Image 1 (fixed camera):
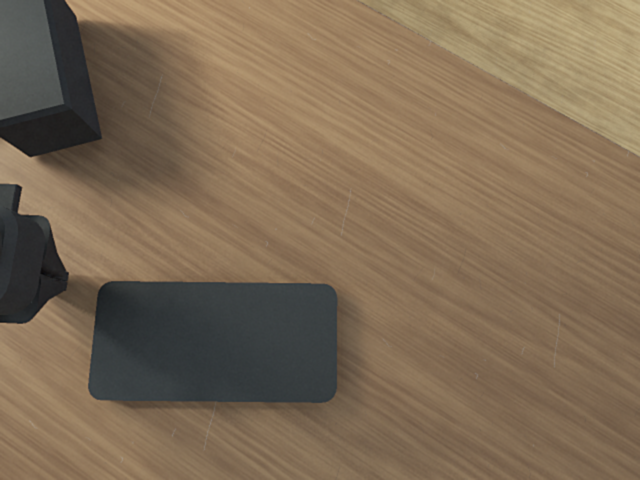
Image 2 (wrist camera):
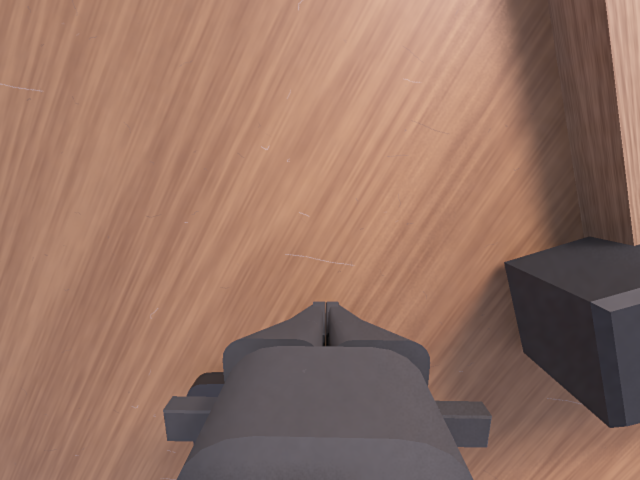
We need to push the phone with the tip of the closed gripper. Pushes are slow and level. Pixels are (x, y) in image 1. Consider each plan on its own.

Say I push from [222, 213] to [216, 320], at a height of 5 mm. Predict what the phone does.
It slides along with almost no turn.

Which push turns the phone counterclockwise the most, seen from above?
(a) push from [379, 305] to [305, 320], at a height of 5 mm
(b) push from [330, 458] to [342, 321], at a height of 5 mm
(b)

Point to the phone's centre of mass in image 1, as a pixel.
[216, 340]

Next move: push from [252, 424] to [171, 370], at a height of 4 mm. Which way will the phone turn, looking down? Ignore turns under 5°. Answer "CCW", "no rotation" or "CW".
CW

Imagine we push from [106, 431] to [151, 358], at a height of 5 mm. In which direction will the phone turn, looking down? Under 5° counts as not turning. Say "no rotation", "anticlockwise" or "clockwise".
clockwise

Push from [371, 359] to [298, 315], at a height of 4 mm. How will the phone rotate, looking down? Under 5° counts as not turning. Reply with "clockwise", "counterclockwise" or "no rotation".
counterclockwise

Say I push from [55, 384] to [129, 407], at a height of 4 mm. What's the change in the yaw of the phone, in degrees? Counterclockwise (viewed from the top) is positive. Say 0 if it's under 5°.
13

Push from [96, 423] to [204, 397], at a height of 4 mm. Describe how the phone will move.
It slides along with almost no turn.

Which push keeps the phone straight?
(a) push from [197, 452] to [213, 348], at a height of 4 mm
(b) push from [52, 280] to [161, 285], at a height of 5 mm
(a)

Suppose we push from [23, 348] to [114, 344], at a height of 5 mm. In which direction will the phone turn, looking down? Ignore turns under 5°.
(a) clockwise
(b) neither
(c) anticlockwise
b
